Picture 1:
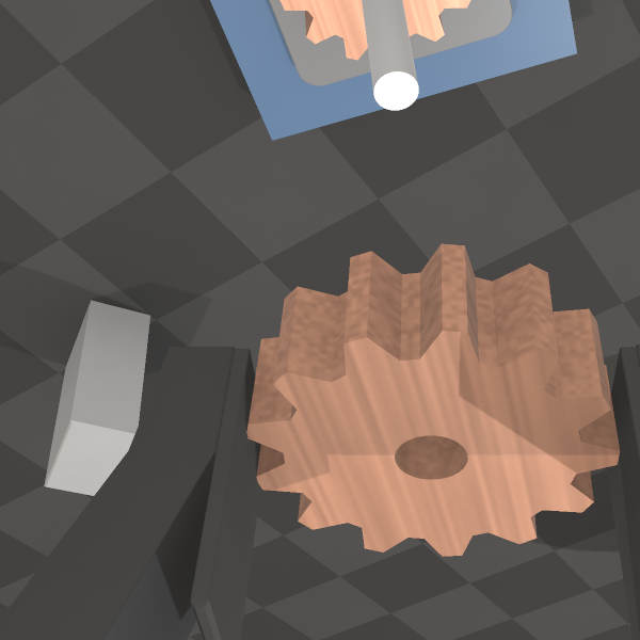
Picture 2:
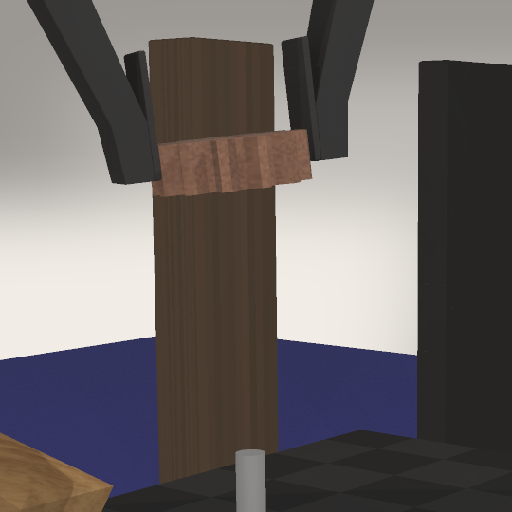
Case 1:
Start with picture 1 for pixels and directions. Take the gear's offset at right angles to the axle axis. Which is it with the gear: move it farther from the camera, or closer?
Move it farther from the camera, 7.0 mm.
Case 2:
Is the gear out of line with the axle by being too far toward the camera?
Yes
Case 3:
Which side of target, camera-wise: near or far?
Near.
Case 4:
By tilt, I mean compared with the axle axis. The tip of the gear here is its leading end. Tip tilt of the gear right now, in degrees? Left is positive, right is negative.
-6.2°
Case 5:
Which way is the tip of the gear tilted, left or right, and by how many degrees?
Right, 6.2 degrees
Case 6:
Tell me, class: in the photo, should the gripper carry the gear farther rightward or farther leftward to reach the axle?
It should carry it farther rightward.
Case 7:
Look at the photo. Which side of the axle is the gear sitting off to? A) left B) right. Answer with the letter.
A
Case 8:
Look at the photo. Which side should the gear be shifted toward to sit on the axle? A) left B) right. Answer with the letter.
B
